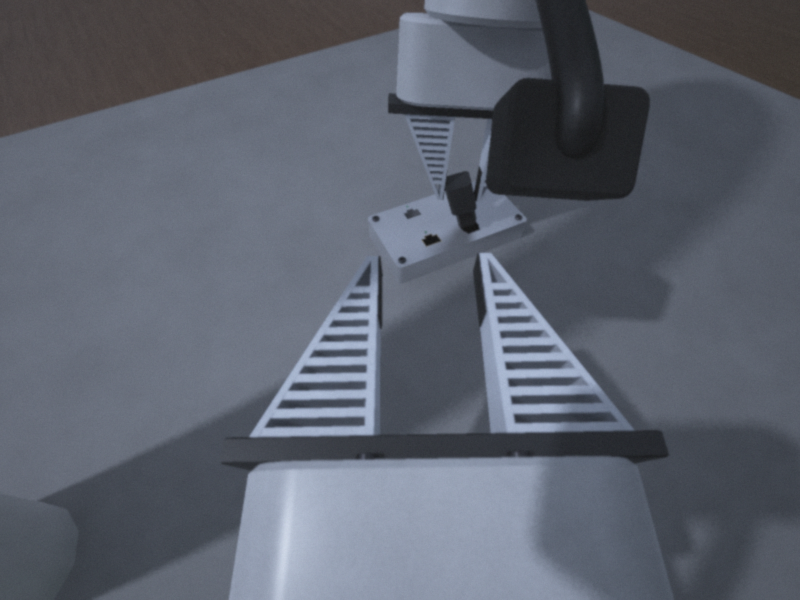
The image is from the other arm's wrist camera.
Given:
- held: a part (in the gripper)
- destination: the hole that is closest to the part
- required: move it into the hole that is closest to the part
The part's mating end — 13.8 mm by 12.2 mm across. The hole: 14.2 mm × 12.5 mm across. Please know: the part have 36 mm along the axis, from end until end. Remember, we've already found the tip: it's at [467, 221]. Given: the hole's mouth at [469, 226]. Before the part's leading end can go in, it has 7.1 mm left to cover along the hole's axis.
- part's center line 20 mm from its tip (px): [461, 199]
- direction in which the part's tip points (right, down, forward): [0.32, 0.61, 0.73]
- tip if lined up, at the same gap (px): [471, 219]
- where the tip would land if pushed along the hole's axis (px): [465, 228]
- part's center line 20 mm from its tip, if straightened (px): [471, 199]
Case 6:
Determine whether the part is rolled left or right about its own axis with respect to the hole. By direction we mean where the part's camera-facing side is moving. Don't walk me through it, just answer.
left
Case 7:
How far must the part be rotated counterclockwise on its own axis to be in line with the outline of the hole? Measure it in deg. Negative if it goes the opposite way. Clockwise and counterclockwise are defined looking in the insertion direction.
25
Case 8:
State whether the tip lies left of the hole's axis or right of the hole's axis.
left
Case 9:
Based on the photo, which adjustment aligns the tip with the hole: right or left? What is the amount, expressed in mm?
2.6 mm right
